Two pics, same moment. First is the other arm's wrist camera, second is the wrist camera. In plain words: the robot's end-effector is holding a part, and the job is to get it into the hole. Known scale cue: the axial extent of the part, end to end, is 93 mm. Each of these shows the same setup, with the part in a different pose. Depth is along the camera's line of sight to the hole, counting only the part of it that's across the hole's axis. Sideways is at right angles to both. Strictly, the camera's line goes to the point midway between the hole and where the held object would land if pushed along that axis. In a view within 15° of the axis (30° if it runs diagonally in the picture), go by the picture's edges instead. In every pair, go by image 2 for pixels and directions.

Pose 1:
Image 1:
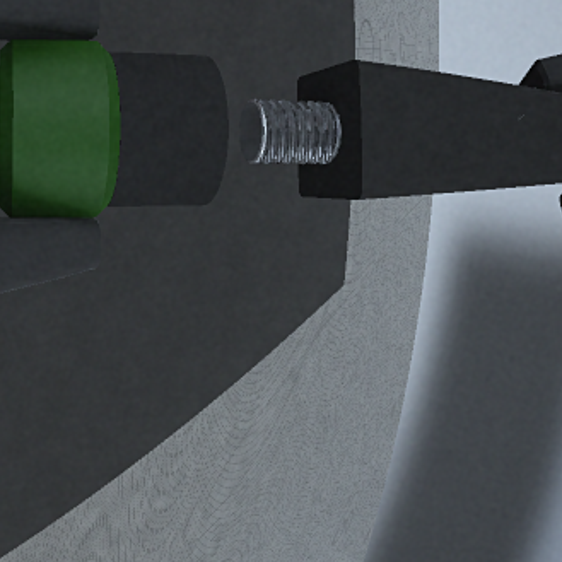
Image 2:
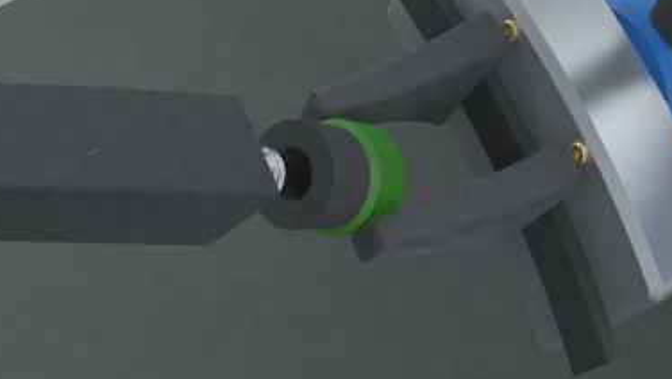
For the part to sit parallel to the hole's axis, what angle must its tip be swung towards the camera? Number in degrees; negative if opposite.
0
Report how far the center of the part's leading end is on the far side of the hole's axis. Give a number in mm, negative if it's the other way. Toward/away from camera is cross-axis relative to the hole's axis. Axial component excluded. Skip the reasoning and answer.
0.0
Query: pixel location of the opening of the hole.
x=289, y=174

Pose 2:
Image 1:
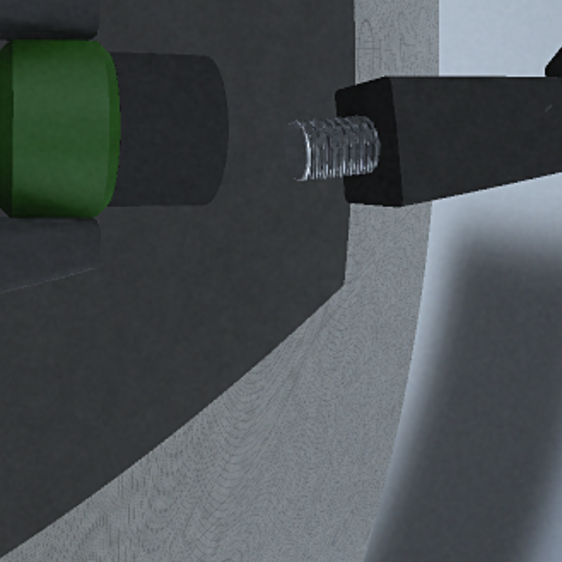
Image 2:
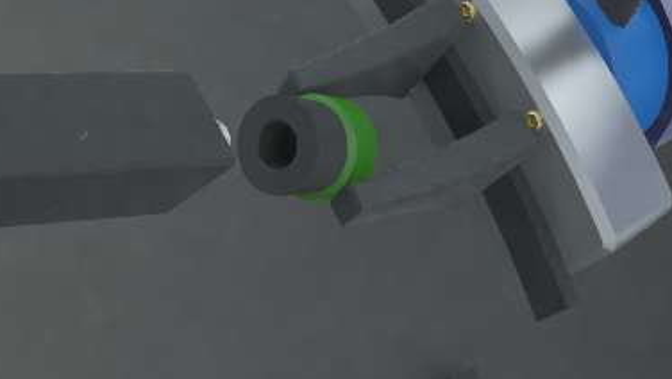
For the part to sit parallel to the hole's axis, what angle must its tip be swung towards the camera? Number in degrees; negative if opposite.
7
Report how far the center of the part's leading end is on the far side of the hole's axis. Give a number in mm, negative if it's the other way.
4.8
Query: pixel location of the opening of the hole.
x=275, y=145

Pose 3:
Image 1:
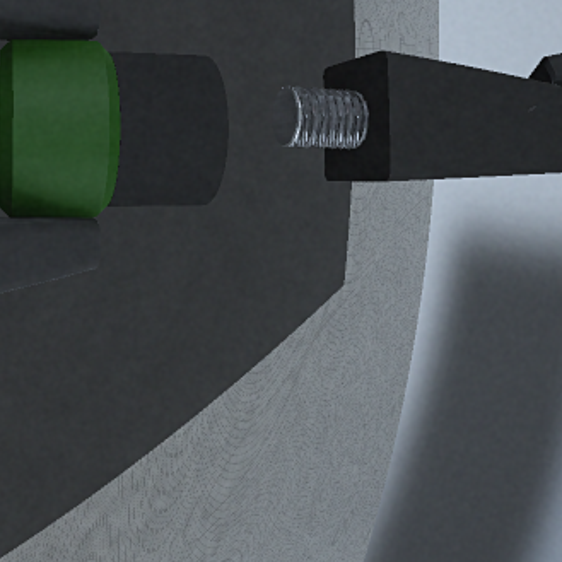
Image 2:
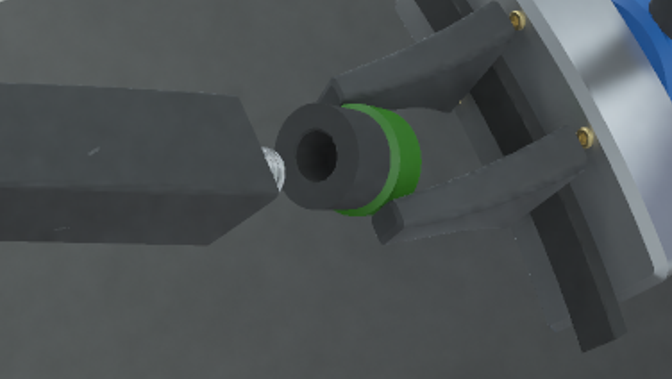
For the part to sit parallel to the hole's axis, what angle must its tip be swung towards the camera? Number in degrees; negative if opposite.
-1
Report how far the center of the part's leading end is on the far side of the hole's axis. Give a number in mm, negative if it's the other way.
1.2
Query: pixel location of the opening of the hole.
x=314, y=156

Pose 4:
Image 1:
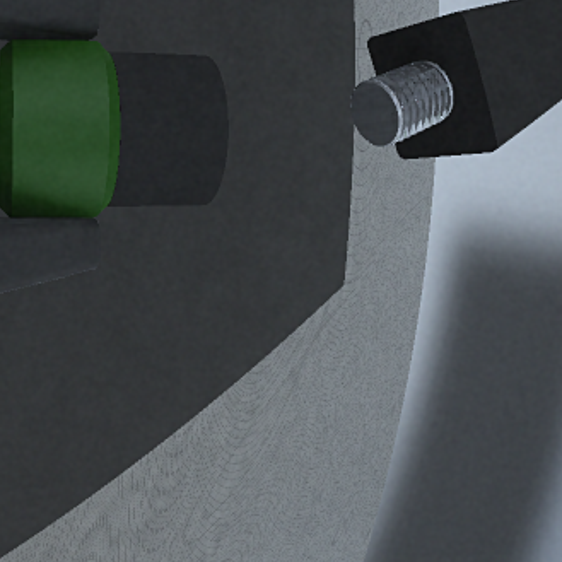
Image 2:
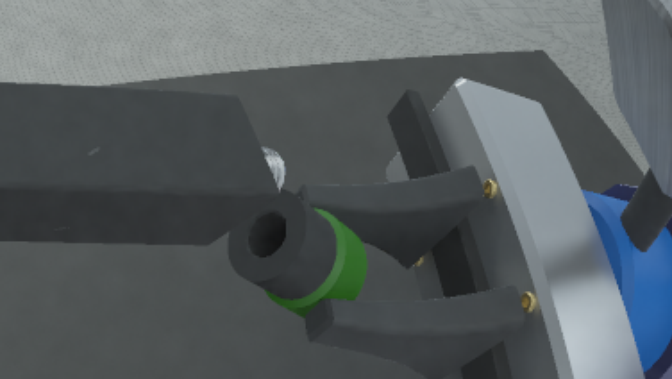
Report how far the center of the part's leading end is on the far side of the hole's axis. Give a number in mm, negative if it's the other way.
-9.7
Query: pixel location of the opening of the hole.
x=265, y=234
